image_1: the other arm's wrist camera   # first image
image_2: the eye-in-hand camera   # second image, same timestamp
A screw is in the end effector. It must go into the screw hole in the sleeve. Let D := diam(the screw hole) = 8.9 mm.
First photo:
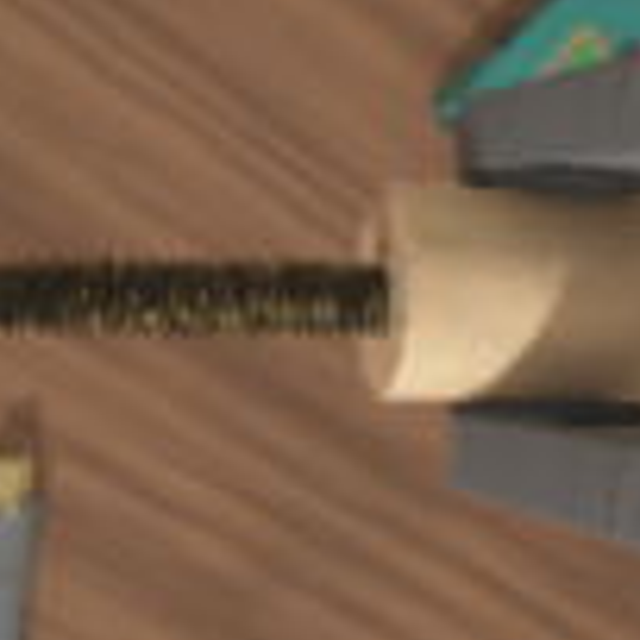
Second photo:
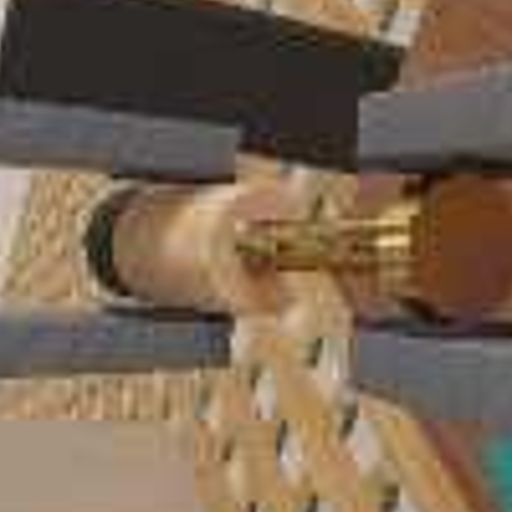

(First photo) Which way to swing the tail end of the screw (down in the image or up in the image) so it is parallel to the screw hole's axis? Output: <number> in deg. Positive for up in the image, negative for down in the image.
1
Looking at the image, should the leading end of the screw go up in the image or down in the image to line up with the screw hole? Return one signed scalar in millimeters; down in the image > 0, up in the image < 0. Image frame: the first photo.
-0.8
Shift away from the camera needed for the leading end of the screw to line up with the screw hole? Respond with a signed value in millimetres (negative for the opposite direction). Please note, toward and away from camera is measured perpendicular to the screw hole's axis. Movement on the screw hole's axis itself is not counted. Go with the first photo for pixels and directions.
2.9
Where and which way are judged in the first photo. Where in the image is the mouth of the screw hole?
(381, 290)
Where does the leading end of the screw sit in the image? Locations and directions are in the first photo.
(385, 299)
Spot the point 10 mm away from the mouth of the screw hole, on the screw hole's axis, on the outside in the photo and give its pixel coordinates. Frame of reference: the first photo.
(284, 287)
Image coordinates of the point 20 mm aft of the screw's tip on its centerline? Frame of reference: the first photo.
(184, 297)
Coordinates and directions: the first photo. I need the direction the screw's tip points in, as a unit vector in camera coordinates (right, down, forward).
[0.93, 0.01, 0.36]
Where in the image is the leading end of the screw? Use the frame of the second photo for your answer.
(252, 244)
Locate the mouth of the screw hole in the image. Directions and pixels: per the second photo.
(266, 250)
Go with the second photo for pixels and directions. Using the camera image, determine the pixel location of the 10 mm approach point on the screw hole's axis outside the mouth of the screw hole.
(301, 252)
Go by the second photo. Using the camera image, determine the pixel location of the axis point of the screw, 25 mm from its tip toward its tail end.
(338, 245)
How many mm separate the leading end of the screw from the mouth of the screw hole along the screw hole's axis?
0.3 mm
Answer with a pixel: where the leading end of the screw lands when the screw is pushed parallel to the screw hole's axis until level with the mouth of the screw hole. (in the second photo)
(251, 244)
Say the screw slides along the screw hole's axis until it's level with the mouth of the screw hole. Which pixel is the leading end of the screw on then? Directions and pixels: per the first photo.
(388, 299)
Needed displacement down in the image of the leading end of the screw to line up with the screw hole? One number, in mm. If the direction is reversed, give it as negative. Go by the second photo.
0.8
